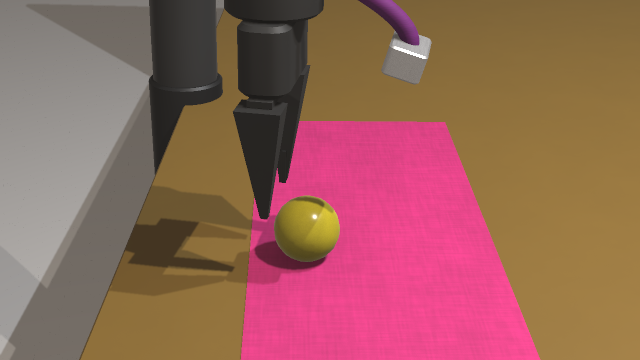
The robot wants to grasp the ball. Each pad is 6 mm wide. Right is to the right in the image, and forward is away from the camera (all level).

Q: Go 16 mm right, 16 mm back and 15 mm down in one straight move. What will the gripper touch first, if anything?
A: The ball
